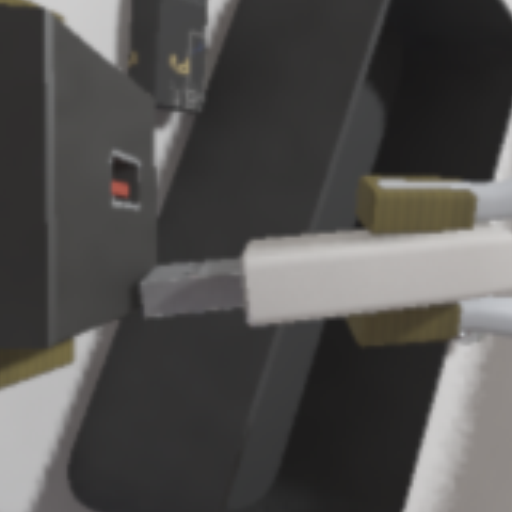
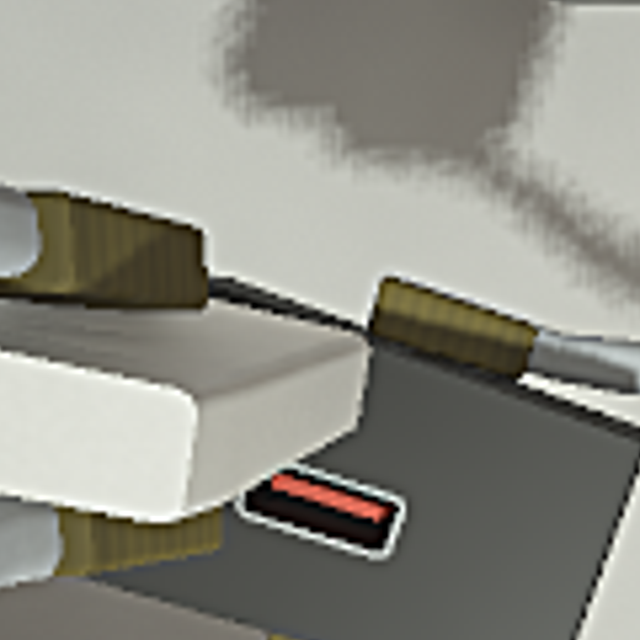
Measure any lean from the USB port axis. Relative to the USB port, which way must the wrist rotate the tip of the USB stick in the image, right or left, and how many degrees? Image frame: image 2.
Left, 2 degrees
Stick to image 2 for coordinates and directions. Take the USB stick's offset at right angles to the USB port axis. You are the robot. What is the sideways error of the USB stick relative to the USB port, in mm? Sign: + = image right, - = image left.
-1.1 mm
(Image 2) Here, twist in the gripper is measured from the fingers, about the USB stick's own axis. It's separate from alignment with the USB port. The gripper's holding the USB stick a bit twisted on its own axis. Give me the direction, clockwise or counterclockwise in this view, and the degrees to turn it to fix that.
Counterclockwise, 14°
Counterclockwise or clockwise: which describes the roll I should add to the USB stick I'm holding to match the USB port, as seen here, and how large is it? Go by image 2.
Clockwise, 7°.
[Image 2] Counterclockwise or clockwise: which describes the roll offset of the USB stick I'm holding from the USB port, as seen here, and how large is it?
Counterclockwise, 7°.
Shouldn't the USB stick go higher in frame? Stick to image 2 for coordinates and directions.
No
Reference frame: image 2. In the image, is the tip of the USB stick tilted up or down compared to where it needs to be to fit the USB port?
up
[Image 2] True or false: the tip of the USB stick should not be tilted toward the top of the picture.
True
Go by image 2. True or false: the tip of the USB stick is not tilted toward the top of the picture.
False
